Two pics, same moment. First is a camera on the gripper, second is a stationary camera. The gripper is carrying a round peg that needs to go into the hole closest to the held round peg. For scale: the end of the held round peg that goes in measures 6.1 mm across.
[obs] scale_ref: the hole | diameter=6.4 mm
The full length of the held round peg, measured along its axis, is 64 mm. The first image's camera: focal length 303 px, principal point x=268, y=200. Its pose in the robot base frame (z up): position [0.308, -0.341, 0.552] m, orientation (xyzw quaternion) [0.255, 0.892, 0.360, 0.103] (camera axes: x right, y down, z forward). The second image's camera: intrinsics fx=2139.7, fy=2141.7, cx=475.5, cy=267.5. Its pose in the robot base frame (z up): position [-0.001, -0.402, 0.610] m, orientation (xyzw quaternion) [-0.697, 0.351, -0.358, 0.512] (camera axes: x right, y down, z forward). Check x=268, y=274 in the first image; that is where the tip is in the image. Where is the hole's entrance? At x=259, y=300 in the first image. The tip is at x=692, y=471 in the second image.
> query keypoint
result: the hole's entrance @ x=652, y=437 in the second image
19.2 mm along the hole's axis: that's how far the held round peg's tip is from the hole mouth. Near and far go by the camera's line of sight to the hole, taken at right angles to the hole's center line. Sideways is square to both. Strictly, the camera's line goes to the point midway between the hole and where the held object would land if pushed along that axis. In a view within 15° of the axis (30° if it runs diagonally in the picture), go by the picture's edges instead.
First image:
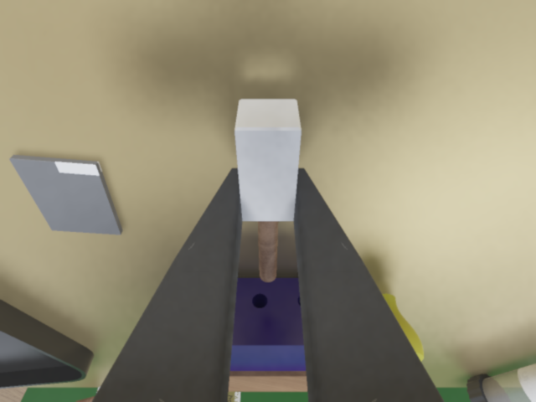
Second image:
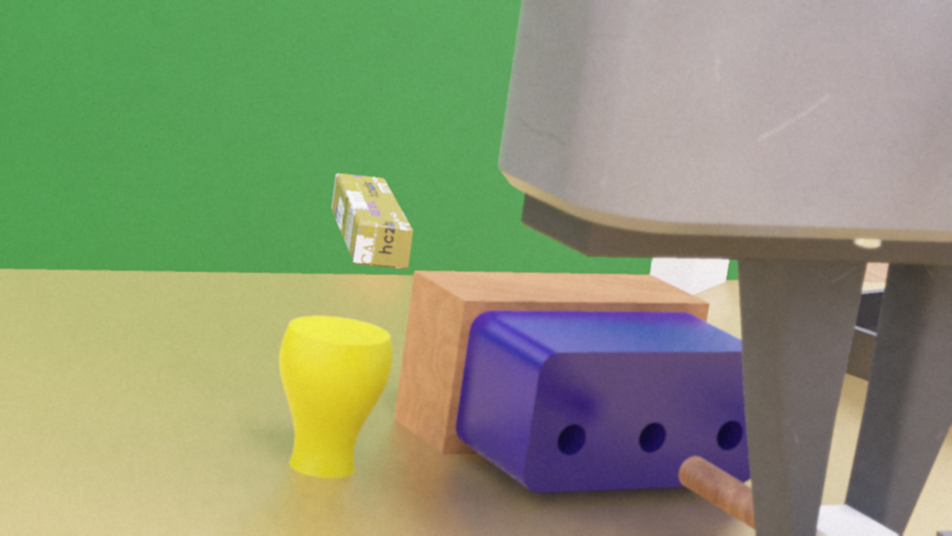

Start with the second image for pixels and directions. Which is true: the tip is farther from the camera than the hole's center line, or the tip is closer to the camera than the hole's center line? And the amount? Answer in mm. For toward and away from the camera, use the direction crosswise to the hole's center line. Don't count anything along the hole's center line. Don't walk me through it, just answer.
2.9 mm closer
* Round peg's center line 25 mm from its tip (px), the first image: x=268, y=229
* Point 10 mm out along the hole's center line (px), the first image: x=259, y=288
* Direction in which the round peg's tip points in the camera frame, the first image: [0.00, 0.72, 0.69]
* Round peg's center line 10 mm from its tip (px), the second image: x=722, y=490
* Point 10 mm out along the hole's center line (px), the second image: x=680, y=454
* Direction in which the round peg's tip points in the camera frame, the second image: [-0.47, -0.26, 0.85]
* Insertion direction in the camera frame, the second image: [-0.47, -0.26, 0.85]
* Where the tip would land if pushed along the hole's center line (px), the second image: x=638, y=438
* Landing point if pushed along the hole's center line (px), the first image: x=268, y=300

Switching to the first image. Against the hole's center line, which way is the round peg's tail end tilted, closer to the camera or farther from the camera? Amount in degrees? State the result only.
0°
